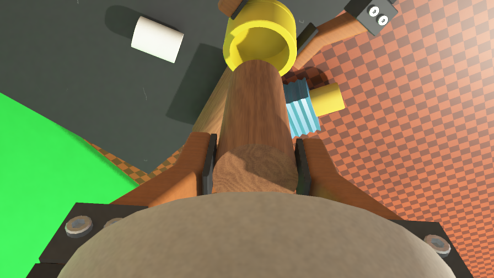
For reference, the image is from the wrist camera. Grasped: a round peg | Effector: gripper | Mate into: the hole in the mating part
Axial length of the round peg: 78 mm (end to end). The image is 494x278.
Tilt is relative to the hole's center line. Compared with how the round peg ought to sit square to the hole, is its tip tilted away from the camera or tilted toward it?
Away from the camera

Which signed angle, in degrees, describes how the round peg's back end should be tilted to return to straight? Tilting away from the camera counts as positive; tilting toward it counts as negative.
+19°

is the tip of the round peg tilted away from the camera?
yes

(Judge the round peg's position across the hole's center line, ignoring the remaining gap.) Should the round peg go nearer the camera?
Yes

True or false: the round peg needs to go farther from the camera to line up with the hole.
False

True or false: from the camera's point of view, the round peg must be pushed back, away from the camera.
False

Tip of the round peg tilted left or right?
Left
